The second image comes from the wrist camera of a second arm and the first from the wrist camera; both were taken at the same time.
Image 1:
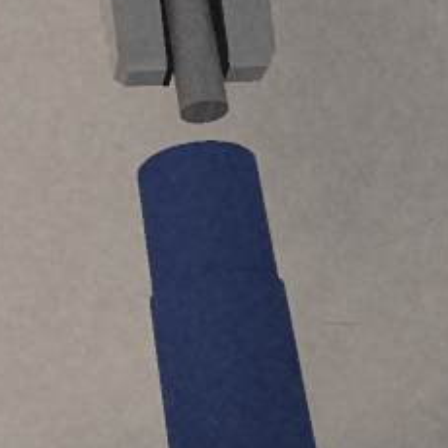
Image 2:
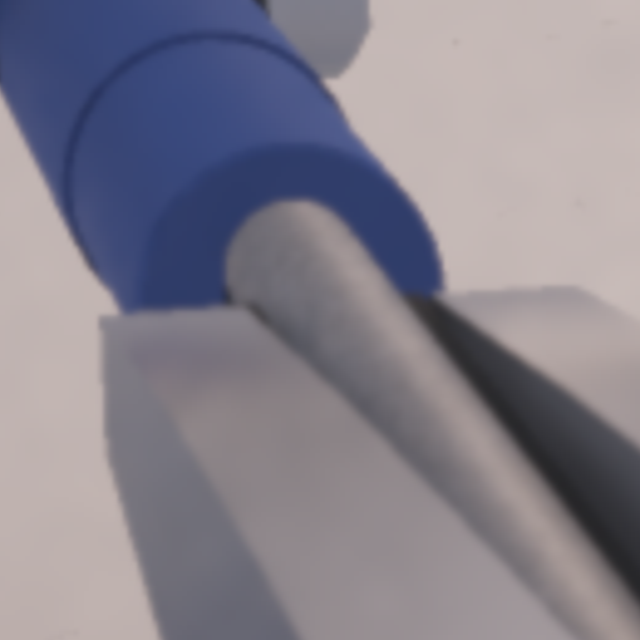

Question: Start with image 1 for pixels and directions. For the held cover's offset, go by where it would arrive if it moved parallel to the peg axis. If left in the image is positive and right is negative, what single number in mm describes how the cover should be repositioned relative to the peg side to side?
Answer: -2.1 mm
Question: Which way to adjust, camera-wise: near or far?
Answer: Near.
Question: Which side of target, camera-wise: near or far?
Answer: Far.
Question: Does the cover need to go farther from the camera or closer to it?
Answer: Closer to the camera, by 3.3 mm.
